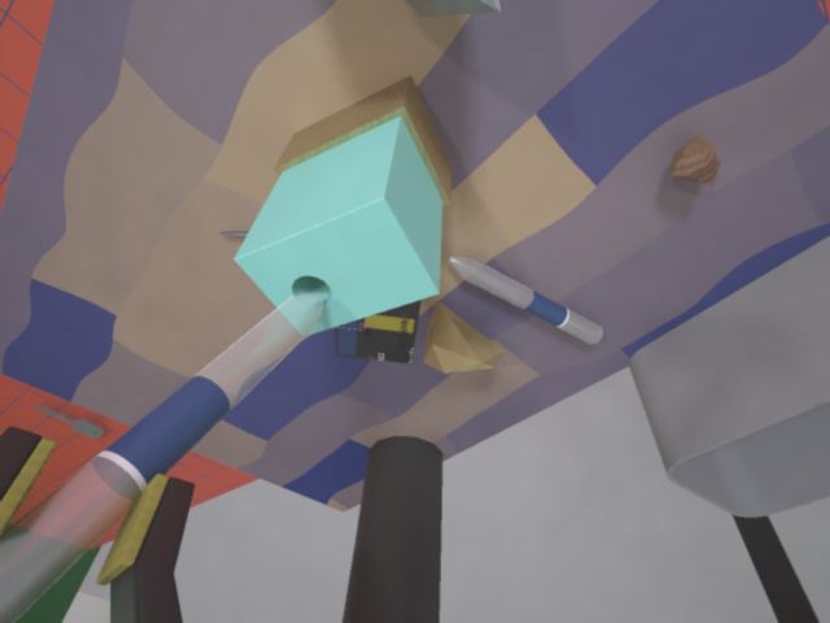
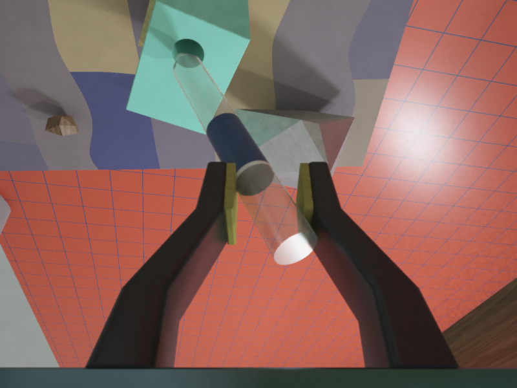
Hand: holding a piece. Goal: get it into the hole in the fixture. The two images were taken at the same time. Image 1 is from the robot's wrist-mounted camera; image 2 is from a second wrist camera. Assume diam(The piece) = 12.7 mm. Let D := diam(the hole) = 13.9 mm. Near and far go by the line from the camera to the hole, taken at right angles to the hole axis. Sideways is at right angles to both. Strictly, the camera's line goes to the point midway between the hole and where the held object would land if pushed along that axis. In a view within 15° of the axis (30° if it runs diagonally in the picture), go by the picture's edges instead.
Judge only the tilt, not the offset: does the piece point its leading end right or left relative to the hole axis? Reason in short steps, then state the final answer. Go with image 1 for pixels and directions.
Leading end at (320, 296)
50 mm back along its center line: (222, 384)
If it were straight, that would be at (282, 418)
The difference has a component of 67.9 px left
At about 3.87 px/mm, that's 67.9 / 3.87 = 17.5 mm
Its back end leans asin(17.5 / 50) = 20° that way, so its leading end points right
Answer: right
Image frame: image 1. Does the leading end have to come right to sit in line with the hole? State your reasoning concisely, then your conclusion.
Leading end at (320, 296), hole at (311, 291)
Gap along the axis ≈ 0.7 mm
Pushed straight in, it lands at (320, 294)
Its miss has a component of 9.9 px right
Scale that way ≈ 2.93 px/mm
Offset = 9.9 / 2.93 = 3.4 mm
Answer: no
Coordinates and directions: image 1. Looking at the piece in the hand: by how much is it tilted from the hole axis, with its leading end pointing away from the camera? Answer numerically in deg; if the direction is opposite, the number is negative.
+4
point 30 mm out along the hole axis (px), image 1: (289, 356)
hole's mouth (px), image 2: (188, 53)
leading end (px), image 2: (180, 56)
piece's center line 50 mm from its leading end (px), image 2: (219, 120)
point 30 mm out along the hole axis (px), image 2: (182, 95)
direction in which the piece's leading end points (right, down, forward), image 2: [-0.39, -0.67, 0.63]
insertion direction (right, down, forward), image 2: [-0.04, -0.76, 0.65]
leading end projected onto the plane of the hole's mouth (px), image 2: (180, 55)
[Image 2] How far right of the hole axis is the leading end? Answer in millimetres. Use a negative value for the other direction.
-3.0
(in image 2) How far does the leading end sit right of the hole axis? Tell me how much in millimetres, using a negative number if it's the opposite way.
-3.0
